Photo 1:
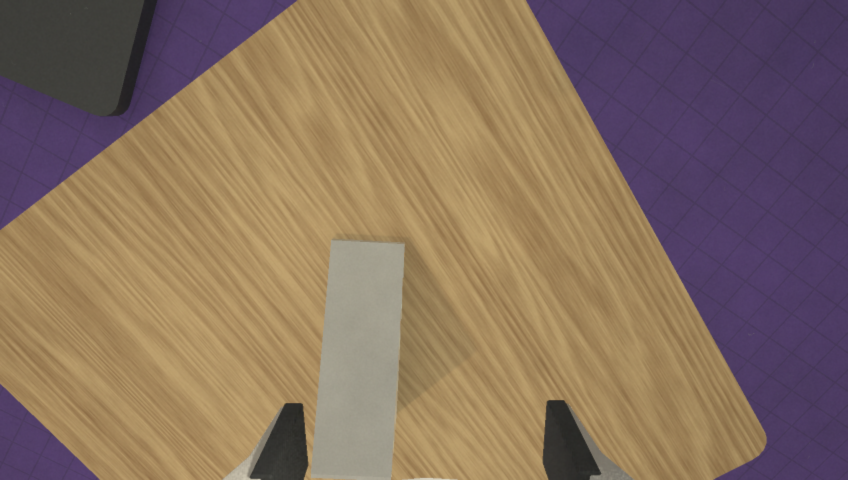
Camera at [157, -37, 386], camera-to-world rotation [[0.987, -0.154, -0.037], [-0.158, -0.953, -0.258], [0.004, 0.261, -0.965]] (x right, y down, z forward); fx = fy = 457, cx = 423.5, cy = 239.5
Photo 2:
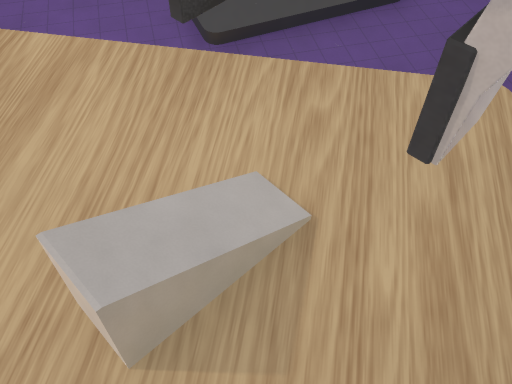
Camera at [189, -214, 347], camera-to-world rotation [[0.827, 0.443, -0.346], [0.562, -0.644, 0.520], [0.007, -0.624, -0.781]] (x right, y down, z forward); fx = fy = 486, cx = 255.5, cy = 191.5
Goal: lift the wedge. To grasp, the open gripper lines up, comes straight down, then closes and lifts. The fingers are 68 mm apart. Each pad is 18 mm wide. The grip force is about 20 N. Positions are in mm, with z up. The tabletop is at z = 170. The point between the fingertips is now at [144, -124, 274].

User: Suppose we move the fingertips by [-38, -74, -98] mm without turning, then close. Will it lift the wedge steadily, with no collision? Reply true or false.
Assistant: false
